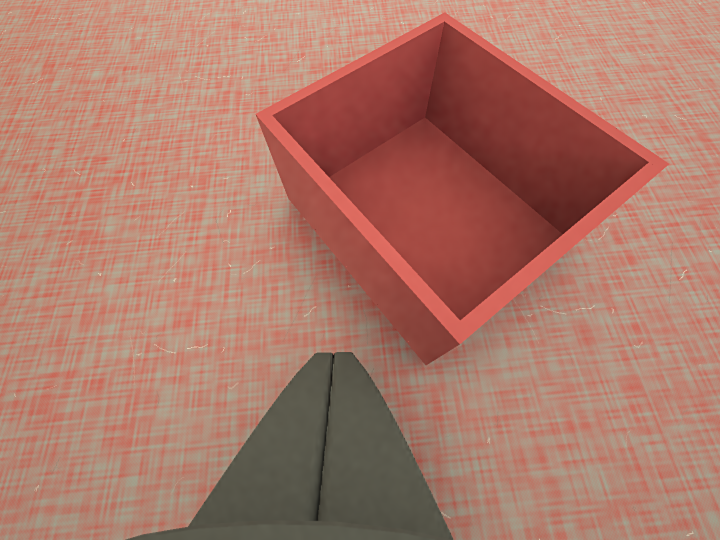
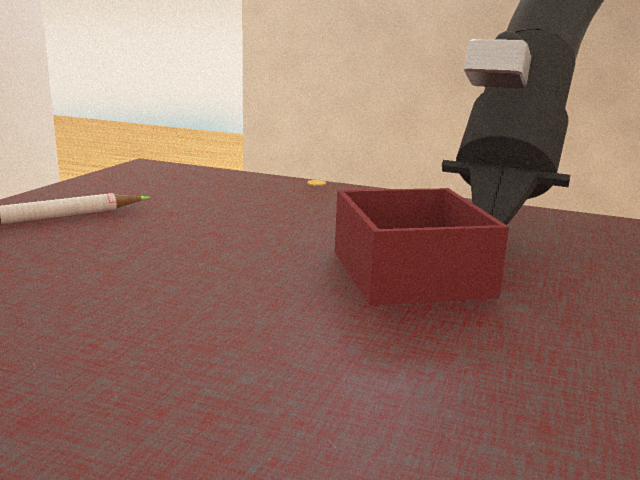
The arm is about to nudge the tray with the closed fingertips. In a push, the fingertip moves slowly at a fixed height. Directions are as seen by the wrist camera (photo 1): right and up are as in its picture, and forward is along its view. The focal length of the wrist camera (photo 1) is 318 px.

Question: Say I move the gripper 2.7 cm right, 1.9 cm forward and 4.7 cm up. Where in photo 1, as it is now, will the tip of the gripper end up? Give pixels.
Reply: (409, 222)

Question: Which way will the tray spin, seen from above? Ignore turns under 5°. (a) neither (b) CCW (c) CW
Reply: a

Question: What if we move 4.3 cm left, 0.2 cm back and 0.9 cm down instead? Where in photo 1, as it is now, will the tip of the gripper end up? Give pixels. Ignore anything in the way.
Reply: (195, 393)
